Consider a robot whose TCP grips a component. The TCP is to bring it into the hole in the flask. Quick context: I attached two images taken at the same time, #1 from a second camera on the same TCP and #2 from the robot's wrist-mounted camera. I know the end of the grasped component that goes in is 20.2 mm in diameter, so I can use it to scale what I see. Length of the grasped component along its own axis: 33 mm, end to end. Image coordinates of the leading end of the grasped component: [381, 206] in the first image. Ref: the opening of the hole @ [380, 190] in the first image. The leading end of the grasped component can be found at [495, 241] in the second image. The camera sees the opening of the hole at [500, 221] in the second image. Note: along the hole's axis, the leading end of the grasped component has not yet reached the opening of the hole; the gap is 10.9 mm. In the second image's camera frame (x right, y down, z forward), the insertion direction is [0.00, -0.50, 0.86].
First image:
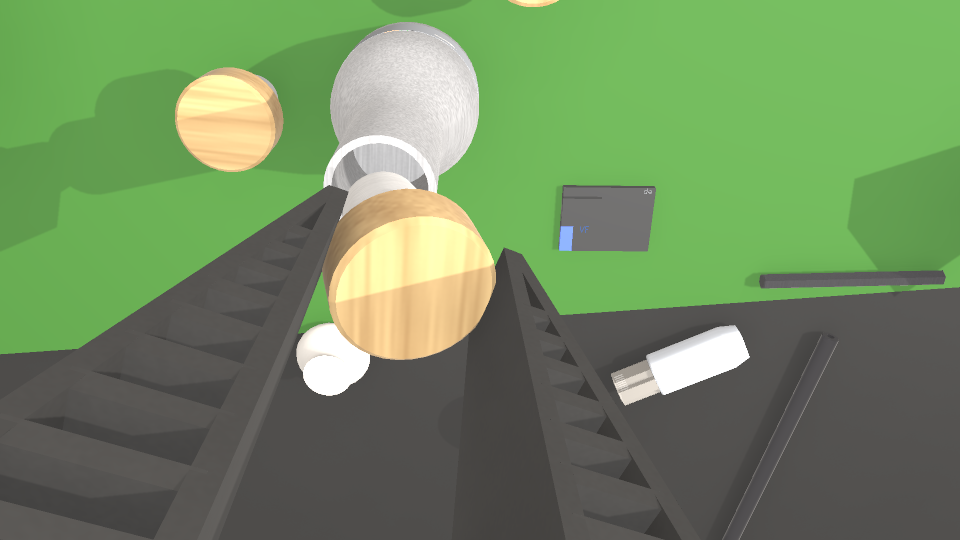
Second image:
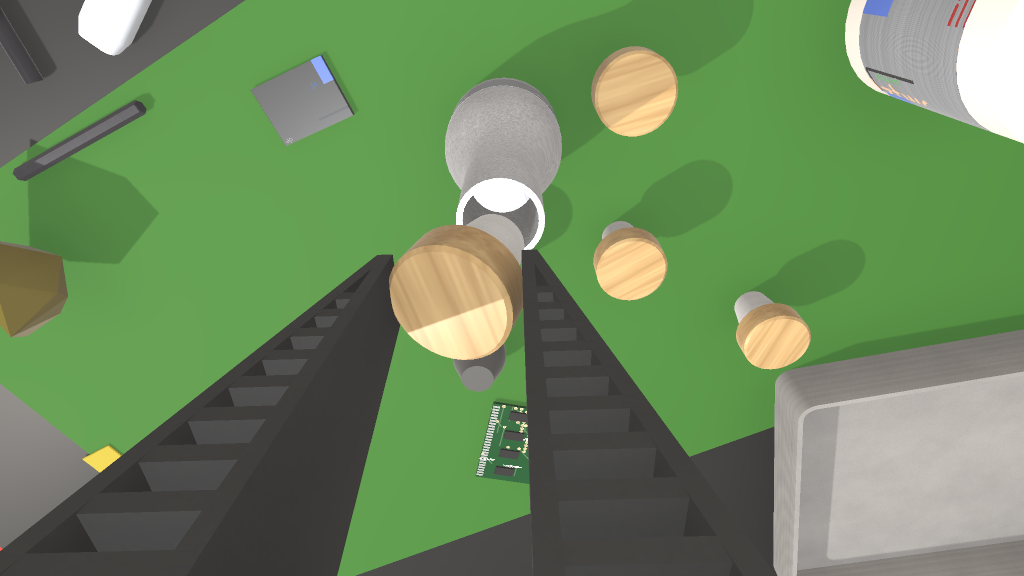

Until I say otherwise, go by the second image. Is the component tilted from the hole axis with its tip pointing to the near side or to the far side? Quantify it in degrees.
2 degrees to the near side
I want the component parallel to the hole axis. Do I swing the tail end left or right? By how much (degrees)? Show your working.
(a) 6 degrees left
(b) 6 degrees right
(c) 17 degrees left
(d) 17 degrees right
Tip at [495, 241]
30 mm back along its center line: [452, 301]
If it were straight, that would be at [492, 302]
The difference has a component of 40.6 px left
At about 4.71 px/mm, that's 40.6 / 4.71 = 8.6 mm
Its tail end leans asin(8.6 / 30) = 17° that way, so its tip points right
=> d
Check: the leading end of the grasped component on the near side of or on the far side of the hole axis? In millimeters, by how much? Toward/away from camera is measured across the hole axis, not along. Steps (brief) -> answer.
The second image: tip at [495, 241], hole at [500, 221]
The first image: tip at [381, 206], hole at [380, 190]
Let g be the gap along the axis, d the offset away from the second image's camera, and s the offset to the right in the second image
s ≈ -1.0 mm
In the second image it looks 5.3 mm out along the axis: 0.39 g + 0.92 d + 0.01 s = 5.3
In the first image it looks 3.1 mm out along the axis: 0.37 g - 0.92 d - 0.12 s = 3.1
Solving: g = 10.9 mm, d = 1.1 mm
=> 1.1 mm to the far side
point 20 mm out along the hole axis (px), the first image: [368, 227]
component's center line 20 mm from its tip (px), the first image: [400, 256]
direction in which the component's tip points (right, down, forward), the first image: [-0.28, -0.52, 0.81]
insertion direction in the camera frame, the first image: [-0.01, -0.45, 0.89]
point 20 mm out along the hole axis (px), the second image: [499, 253]
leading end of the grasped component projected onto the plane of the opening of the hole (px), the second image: [496, 224]
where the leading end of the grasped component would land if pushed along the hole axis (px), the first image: [386, 187]
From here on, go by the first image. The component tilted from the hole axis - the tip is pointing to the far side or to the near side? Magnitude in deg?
0 degrees
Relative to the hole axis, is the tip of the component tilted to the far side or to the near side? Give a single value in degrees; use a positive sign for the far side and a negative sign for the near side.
0
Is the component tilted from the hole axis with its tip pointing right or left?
left
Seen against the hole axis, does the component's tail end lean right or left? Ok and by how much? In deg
17 degrees right
